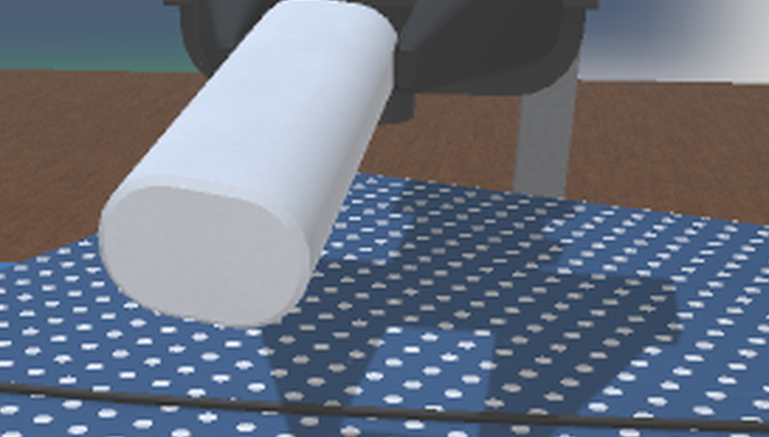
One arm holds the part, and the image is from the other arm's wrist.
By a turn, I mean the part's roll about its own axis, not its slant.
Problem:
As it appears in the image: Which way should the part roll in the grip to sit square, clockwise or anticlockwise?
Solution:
anticlockwise

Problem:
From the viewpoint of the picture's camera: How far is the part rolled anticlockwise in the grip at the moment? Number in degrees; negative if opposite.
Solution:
-8

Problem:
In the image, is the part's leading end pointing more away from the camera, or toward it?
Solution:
toward

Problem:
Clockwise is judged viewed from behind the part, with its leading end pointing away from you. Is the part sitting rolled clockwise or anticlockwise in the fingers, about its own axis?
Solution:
anticlockwise

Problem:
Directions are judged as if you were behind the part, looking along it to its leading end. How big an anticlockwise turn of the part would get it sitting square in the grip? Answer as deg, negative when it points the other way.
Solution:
-8
